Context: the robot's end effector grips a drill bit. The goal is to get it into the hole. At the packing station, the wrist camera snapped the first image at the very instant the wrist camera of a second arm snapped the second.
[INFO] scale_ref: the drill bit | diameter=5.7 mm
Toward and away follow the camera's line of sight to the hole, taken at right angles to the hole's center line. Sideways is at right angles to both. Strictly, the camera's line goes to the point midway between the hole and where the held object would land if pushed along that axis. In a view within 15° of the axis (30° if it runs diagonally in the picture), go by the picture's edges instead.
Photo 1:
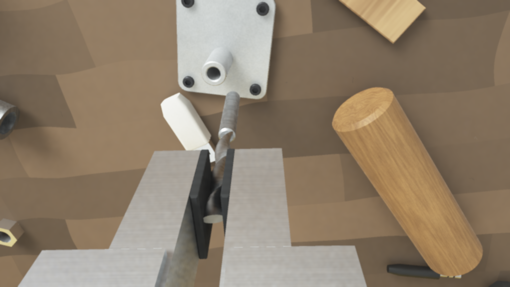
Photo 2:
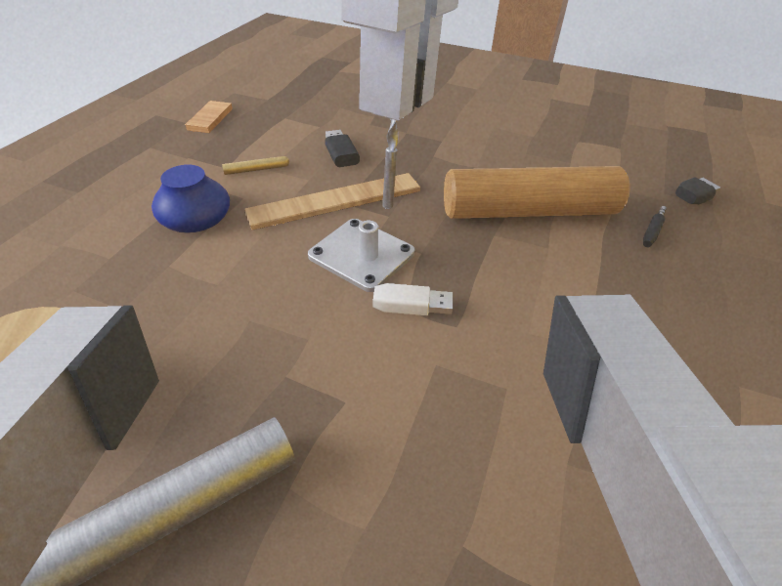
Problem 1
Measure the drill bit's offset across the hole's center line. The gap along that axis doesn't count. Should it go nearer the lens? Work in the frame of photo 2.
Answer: Yes
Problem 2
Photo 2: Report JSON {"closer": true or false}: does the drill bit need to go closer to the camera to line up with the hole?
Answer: {"closer": true}
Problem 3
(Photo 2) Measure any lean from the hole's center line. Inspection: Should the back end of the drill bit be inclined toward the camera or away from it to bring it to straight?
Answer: The back end should be inclined 4° toward the camera.
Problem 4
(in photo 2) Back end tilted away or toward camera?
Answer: away
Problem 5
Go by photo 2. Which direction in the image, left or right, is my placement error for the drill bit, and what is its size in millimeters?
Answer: Right, 10.2 mm
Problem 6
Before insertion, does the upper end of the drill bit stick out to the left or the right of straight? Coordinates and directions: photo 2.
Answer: right
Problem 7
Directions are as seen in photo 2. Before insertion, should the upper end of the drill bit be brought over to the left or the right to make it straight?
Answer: left
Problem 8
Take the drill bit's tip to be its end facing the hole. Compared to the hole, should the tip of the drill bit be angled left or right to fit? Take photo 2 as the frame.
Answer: Right.
